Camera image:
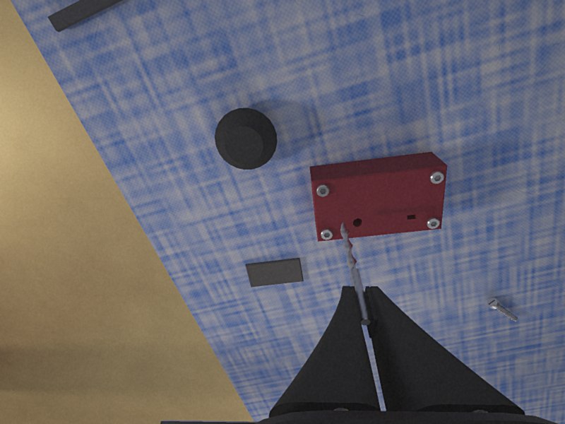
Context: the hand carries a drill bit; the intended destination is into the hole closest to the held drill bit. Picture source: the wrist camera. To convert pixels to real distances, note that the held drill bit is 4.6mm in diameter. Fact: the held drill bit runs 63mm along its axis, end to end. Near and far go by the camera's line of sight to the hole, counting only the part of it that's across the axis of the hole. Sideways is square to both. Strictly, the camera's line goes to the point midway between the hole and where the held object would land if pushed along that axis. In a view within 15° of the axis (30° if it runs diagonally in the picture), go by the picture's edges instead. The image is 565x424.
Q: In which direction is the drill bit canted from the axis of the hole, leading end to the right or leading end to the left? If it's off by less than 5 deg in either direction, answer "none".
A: none
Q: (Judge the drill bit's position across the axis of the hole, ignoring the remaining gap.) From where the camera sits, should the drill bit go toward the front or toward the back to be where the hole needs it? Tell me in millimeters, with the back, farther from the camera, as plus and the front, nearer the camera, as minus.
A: +7 mm
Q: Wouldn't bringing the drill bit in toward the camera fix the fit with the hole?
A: No
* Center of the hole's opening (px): (357, 222)
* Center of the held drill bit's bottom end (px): (343, 225)
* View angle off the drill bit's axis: 37 deg
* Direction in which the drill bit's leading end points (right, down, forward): [0.01, -0.56, 0.83]
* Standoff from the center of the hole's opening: 1.0 cm
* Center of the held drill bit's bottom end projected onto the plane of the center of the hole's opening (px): (341, 216)
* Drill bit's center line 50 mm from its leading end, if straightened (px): (361, 287)
